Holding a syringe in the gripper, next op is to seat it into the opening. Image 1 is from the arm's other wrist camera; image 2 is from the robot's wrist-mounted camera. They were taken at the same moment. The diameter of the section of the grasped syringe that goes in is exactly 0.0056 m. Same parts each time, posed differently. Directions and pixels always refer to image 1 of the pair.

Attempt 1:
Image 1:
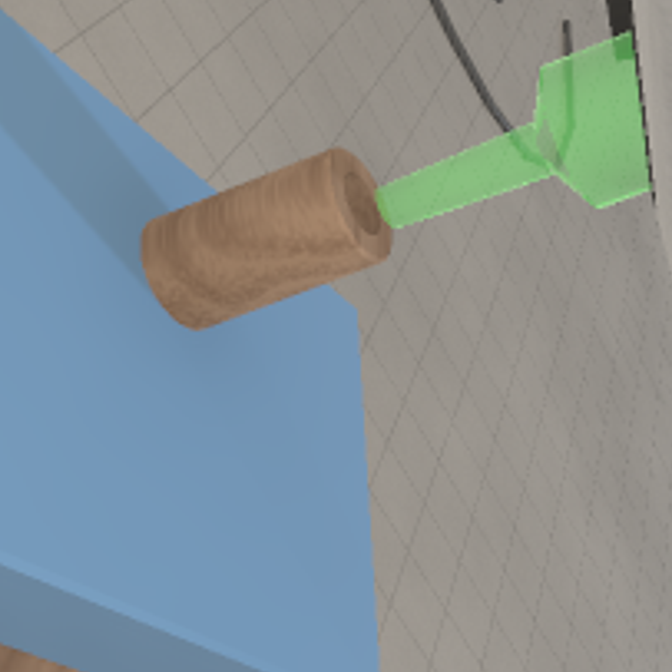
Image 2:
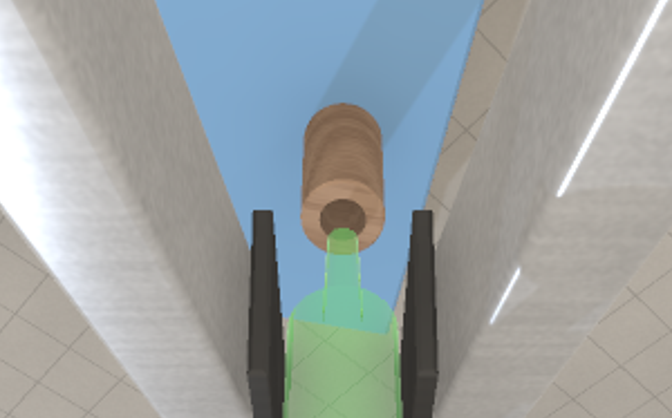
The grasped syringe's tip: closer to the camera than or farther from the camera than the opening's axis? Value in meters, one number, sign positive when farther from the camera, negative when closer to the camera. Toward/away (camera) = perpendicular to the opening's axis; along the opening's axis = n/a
0.0022

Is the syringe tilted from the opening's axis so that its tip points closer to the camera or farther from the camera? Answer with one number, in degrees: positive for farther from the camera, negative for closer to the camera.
0.0

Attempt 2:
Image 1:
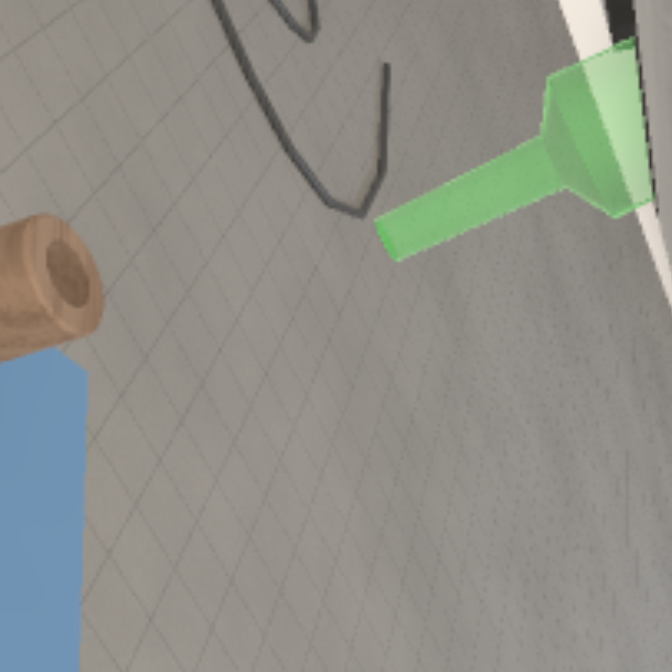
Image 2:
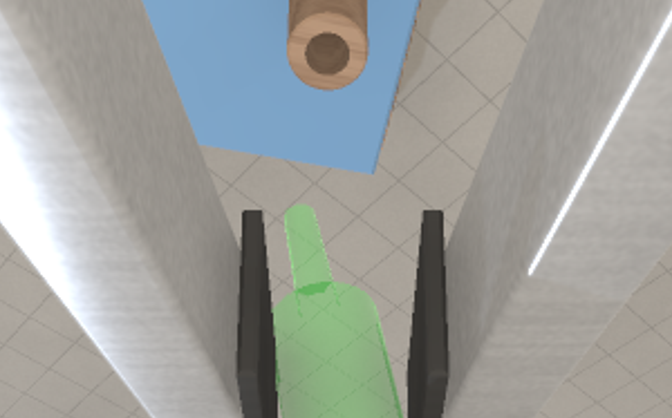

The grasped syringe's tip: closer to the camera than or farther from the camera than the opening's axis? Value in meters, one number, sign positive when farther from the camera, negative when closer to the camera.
0.0032

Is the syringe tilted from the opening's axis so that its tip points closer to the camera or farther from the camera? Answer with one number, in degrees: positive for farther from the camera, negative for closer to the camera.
-5.9

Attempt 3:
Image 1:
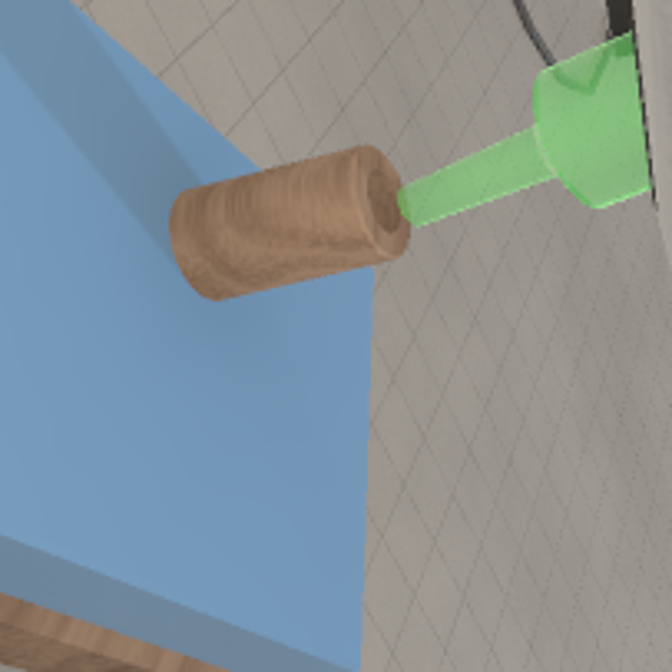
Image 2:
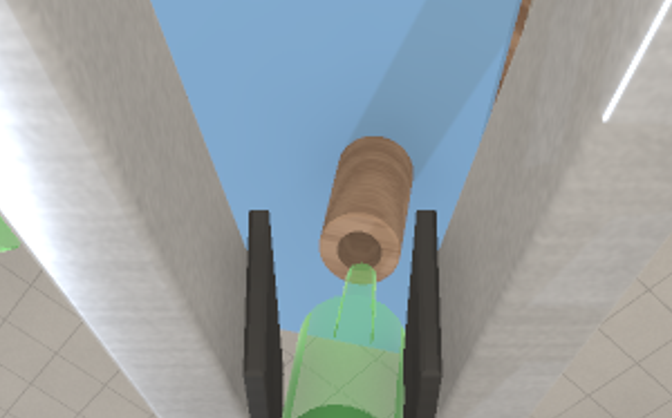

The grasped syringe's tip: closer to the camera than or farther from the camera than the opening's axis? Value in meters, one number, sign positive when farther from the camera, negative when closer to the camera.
0.0035

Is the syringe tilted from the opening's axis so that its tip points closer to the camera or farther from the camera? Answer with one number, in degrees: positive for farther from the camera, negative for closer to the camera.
7.9

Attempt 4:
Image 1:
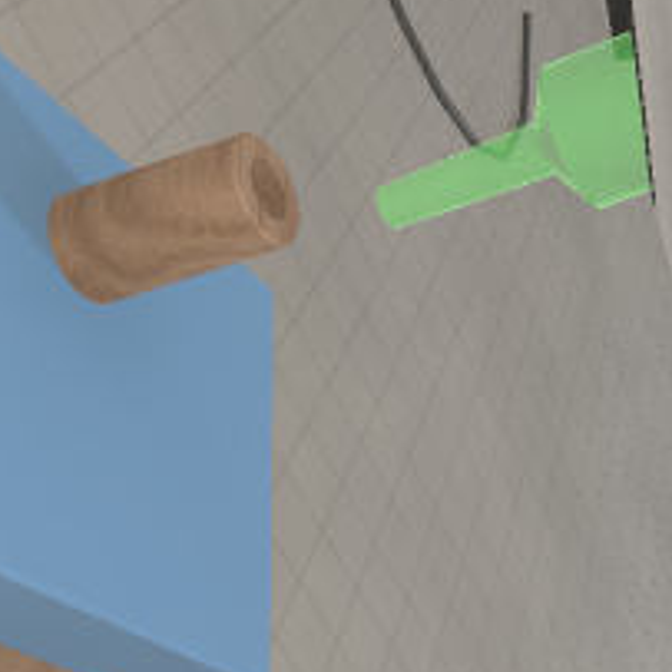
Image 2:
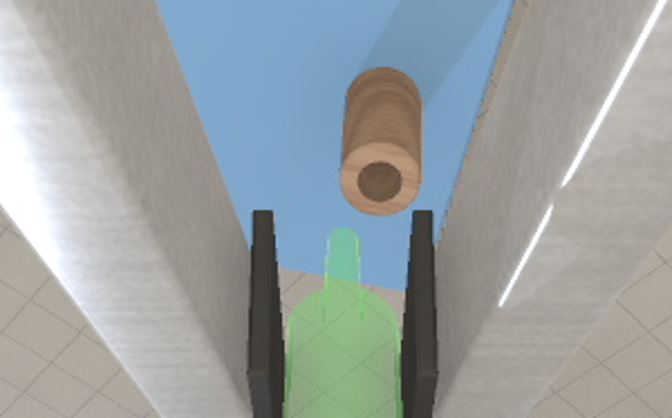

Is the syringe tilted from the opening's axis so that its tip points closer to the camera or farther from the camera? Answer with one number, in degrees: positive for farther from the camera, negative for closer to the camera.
0.6

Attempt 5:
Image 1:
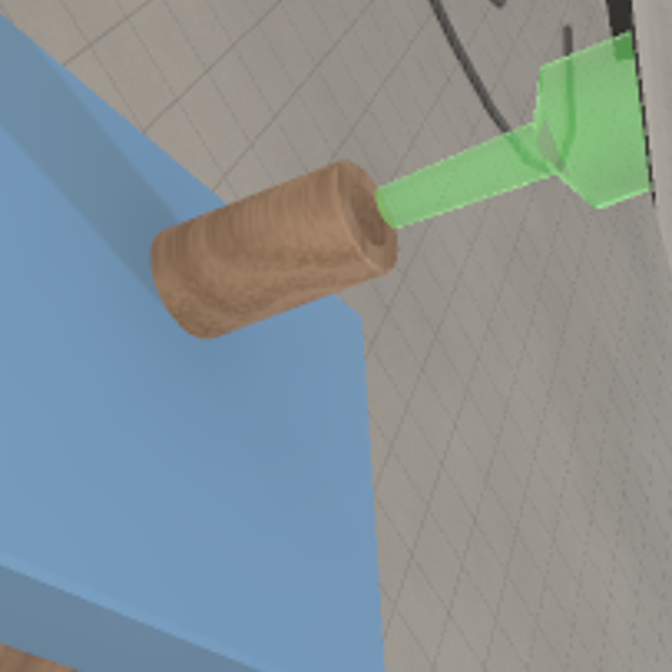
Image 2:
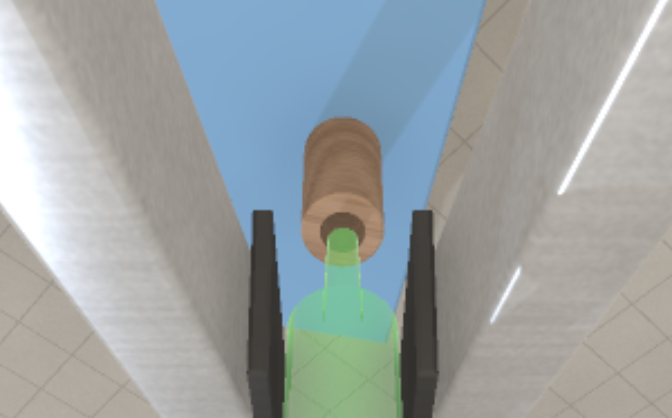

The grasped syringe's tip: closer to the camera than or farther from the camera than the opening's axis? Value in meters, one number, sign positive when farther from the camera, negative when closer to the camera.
0.0000

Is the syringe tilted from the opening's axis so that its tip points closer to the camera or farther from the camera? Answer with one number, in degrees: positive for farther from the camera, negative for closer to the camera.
0.0
